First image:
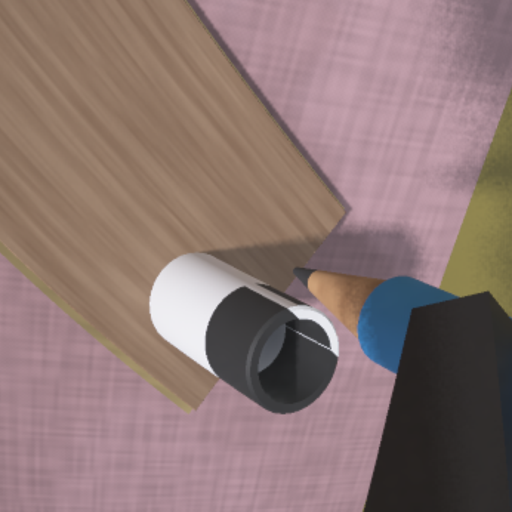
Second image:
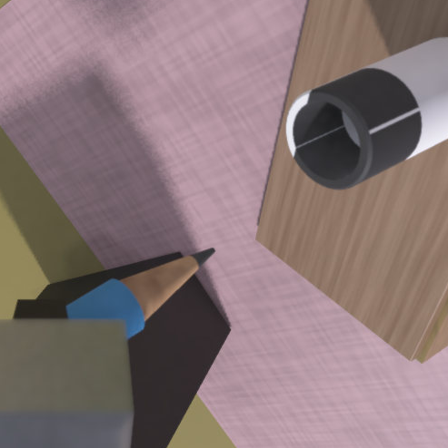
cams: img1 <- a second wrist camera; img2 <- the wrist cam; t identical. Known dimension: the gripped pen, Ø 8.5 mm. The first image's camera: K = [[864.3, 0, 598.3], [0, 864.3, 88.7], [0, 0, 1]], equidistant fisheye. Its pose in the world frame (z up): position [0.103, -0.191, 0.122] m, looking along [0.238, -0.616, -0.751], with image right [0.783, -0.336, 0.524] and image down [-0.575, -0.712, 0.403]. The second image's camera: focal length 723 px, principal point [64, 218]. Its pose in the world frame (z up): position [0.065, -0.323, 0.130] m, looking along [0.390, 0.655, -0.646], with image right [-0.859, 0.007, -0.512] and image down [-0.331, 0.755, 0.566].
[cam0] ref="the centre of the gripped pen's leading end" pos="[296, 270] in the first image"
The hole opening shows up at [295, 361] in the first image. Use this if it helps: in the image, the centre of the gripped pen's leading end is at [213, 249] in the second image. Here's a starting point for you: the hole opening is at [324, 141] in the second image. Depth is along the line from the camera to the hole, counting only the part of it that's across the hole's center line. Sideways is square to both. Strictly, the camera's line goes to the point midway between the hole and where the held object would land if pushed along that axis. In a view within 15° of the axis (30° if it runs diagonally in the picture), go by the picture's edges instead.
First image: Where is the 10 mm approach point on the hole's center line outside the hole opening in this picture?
[344, 388]
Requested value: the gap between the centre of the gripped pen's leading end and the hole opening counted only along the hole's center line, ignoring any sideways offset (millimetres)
12.7 mm
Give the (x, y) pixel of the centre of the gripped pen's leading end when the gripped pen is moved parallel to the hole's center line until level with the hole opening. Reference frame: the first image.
[234, 242]
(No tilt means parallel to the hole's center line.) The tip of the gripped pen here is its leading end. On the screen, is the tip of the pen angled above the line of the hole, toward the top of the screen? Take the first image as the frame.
Yes
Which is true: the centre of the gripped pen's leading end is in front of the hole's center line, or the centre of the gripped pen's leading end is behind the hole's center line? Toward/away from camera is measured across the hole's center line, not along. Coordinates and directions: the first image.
in front
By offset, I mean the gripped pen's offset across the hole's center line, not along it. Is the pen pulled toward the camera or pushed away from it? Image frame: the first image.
pulled
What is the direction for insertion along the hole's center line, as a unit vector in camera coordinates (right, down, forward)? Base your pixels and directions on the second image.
[0.84, -0.36, 0.41]
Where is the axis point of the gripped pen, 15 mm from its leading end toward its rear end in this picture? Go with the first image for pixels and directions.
[379, 312]
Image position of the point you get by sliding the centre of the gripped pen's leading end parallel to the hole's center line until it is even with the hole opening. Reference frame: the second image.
[272, 219]
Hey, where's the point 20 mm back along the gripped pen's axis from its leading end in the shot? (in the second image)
[112, 313]
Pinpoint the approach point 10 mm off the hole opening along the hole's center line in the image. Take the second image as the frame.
[273, 164]
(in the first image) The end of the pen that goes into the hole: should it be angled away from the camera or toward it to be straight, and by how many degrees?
Toward the camera, 4°
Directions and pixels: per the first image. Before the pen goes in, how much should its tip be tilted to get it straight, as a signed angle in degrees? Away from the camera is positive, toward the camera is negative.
-4°
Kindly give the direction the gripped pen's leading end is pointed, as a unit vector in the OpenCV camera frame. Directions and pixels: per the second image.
[0.81, -0.44, 0.40]
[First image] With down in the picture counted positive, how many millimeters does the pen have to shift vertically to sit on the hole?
9.5 mm
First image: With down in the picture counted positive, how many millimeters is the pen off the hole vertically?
-9.5 mm
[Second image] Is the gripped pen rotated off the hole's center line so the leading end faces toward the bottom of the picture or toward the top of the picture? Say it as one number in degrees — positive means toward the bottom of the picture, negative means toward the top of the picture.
-4
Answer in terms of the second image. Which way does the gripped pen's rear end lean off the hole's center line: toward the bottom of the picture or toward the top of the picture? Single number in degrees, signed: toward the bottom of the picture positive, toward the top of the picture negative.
4
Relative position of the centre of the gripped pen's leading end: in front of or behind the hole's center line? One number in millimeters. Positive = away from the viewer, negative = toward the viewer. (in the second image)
17.9
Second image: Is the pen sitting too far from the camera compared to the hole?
Yes
